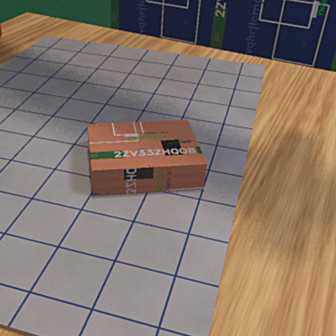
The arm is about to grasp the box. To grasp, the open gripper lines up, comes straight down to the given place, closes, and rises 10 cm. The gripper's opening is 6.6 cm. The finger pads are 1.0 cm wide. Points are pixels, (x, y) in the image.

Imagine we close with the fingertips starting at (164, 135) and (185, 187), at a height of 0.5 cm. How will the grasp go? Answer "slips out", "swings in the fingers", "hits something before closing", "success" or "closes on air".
success
